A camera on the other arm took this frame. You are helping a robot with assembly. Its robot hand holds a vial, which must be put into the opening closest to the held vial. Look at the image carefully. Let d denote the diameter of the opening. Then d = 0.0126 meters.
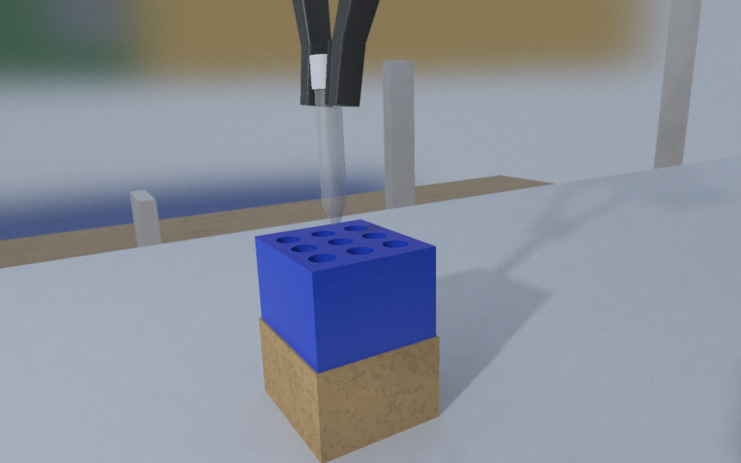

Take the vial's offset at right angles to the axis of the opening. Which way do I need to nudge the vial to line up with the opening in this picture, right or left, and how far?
Right, 2 mm
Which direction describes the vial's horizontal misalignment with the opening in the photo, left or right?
Left
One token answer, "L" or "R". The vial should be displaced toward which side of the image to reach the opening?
R
